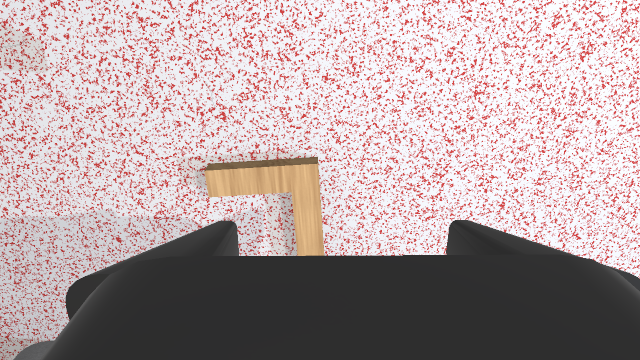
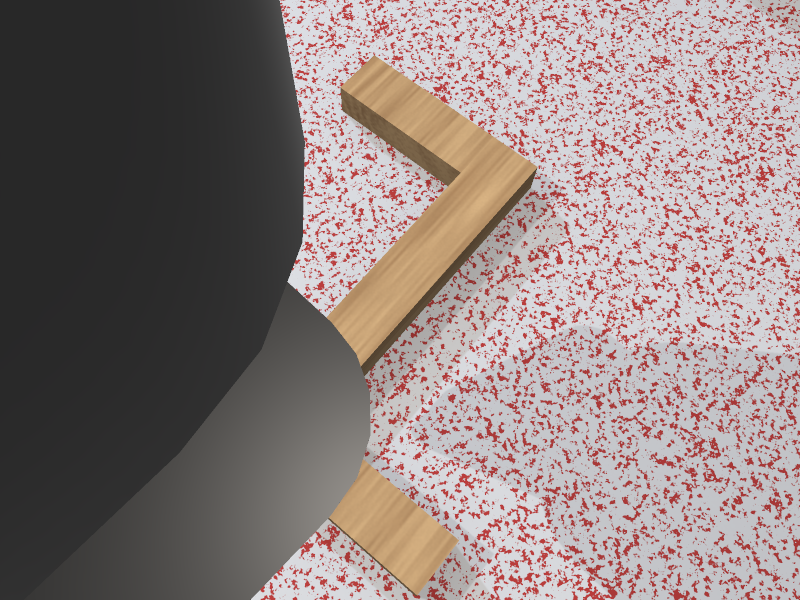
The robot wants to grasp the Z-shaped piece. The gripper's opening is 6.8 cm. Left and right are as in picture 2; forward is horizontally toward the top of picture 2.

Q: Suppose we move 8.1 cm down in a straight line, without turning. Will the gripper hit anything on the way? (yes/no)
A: no
